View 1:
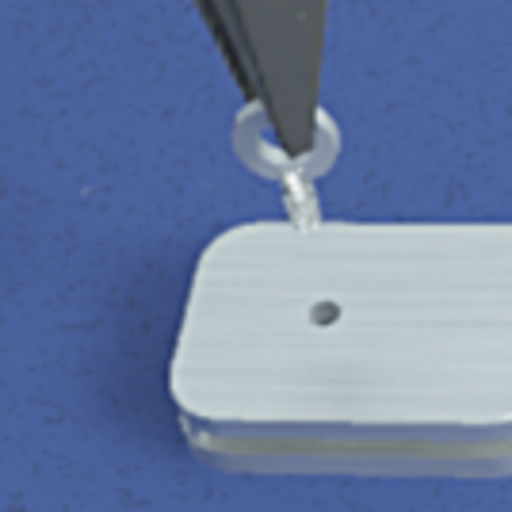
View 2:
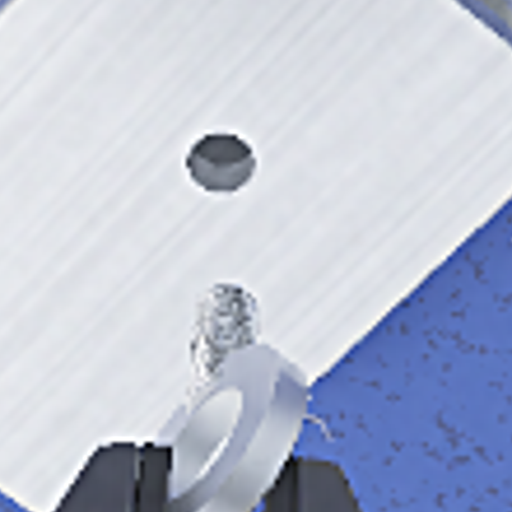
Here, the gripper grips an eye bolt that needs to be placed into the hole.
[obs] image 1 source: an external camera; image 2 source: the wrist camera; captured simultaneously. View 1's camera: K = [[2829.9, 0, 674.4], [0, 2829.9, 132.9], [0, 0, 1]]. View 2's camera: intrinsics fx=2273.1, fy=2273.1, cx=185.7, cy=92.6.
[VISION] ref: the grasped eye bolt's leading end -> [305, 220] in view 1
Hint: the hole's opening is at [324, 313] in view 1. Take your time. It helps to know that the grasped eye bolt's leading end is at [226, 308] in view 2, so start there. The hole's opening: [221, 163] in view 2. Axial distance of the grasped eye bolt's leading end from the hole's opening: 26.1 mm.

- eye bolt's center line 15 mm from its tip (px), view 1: [292, 169]
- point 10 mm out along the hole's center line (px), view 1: [317, 281]
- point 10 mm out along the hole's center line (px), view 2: [216, 211]
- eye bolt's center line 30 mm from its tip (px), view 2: [210, 503]
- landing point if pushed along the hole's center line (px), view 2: [236, 173]
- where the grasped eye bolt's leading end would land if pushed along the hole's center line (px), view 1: [325, 306]

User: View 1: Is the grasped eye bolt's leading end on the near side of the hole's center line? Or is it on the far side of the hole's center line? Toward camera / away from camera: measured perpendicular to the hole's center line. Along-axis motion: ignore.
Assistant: far side

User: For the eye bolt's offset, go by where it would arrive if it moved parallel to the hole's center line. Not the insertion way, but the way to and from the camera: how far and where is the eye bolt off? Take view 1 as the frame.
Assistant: 2 mm too far from the camera

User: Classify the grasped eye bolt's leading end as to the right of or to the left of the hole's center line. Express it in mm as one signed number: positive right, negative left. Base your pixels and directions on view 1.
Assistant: 0

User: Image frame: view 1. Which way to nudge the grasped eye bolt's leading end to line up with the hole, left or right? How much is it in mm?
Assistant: 0 mm
